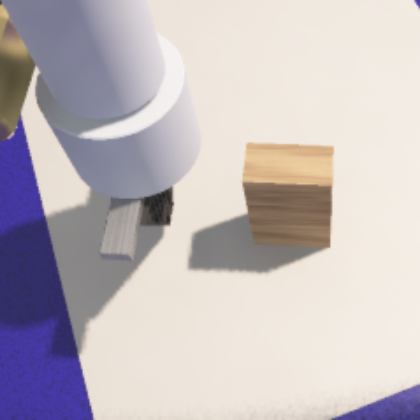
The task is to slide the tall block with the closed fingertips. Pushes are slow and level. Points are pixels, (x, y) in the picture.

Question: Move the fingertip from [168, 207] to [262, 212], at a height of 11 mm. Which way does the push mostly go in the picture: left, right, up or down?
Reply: right

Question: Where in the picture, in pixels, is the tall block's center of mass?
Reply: [291, 198]

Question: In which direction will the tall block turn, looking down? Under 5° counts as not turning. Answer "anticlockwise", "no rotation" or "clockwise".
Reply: no rotation
